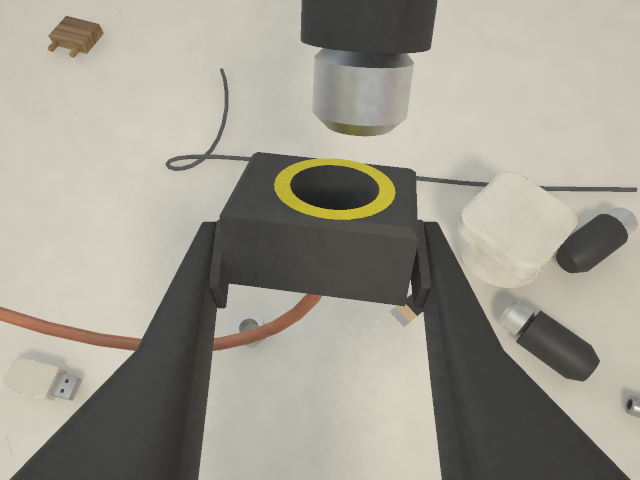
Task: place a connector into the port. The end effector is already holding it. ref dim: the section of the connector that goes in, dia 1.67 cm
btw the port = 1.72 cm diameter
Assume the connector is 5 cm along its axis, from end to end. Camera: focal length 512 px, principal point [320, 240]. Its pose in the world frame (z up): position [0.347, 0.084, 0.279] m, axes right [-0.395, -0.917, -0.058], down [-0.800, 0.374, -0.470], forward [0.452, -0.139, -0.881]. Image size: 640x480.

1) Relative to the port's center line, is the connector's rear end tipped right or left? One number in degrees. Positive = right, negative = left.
-0.8
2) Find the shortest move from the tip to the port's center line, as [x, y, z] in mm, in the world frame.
[1.2, 3.1, 0.4]
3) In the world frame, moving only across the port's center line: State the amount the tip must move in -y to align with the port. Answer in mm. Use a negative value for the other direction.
-3.1
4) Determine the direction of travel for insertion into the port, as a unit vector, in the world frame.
[-0.36, 0.27, -0.89]
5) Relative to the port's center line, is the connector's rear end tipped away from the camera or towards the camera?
away
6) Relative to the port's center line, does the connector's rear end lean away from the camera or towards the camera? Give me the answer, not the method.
away
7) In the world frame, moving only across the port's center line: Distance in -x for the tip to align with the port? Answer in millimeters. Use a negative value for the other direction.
-1.2
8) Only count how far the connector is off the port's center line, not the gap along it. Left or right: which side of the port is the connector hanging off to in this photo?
right
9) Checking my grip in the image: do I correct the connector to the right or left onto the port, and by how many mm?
Left, 3.3 mm
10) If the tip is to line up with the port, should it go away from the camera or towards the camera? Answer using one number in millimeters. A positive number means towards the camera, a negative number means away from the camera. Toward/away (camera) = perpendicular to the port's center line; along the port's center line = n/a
+0.5
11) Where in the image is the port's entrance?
[334, 186]
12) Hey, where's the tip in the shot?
[358, 126]
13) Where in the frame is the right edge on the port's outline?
[379, 190]
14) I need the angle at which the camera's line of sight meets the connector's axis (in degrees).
74.5
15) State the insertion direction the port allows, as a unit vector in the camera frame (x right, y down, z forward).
[-0.05, 0.81, 0.58]
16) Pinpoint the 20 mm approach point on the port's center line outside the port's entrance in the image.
[343, 83]
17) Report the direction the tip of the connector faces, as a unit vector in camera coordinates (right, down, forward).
[-0.05, 0.88, 0.47]
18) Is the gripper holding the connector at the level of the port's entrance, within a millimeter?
no
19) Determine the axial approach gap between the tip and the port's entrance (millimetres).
12.3
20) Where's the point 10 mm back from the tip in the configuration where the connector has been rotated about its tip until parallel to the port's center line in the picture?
[364, 70]
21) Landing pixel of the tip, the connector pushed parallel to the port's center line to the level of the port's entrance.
[352, 186]
